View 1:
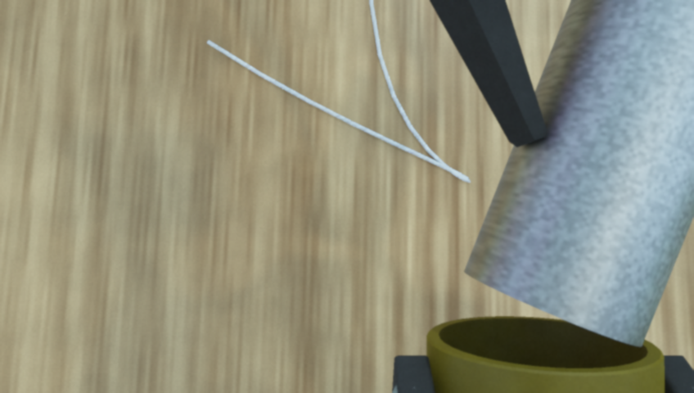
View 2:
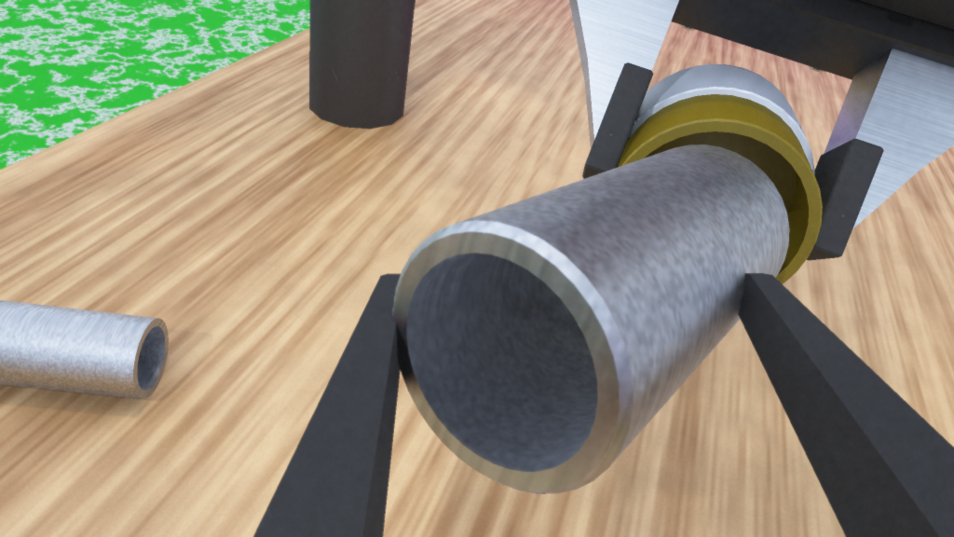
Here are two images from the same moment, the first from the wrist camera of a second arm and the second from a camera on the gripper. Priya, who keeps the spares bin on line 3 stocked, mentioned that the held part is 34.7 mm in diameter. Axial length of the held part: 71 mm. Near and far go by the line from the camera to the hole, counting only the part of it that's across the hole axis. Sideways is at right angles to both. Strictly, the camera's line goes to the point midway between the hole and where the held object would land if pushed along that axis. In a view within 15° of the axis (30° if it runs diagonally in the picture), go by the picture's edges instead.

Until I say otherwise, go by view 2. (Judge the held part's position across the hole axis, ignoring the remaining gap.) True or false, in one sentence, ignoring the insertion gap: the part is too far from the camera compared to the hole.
False, it is not too far from the camera.
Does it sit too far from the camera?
No.
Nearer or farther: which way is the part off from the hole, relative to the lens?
Nearer
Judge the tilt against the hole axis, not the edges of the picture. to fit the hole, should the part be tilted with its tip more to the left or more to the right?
left
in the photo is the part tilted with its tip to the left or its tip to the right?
right
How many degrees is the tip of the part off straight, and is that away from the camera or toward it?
11°, away from the camera
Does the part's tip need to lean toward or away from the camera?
It needs to lean toward the camera.
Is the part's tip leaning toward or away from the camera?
It's leaning away from the camera.
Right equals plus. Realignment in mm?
2.2 mm
